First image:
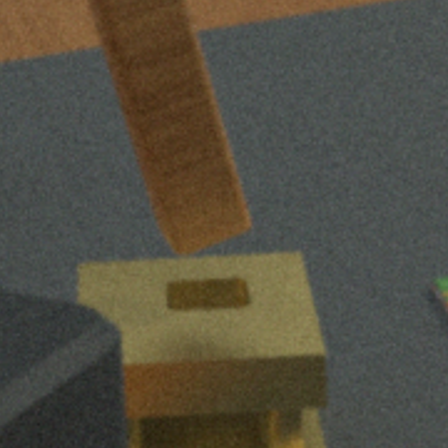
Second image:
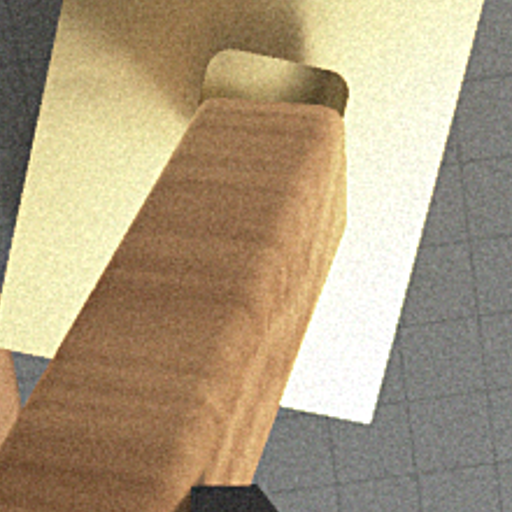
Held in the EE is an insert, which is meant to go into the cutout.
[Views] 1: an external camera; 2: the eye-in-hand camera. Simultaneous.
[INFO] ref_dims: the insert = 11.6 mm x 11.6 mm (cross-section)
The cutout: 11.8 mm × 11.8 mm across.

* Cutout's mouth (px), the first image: (207, 294)
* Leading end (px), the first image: (204, 224)
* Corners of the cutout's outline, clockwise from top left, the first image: (164, 281), (246, 277), (251, 307), (167, 311)
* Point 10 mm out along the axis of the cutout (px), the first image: (204, 228)
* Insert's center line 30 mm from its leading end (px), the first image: (149, 43)
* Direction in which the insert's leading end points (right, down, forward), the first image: [0.28, 0.82, 0.49]
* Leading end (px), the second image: (271, 169)
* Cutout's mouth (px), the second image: (267, 127)
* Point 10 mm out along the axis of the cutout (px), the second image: (271, 167)
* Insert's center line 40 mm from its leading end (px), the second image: (116, 498)
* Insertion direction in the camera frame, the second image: [0.00, -0.25, 0.97]
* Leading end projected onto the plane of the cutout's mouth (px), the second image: (266, 127)
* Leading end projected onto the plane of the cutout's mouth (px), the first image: (207, 294)
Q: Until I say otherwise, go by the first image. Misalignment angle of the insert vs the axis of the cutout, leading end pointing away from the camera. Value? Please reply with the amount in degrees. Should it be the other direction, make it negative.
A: 13
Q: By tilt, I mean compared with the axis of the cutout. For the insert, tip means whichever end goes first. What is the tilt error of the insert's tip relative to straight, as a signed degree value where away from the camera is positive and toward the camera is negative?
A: +13°
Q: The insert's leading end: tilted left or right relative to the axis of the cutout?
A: Right
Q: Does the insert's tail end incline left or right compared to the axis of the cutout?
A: Left
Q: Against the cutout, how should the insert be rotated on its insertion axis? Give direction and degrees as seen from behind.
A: Clockwise 14°
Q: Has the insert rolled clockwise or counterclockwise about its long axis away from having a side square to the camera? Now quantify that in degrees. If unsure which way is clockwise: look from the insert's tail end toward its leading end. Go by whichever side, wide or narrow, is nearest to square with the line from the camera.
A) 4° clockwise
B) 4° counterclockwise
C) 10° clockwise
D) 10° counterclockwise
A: D
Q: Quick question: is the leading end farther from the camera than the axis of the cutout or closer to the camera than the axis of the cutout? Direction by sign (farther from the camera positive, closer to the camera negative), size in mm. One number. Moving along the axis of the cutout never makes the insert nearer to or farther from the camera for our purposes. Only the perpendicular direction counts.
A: 0
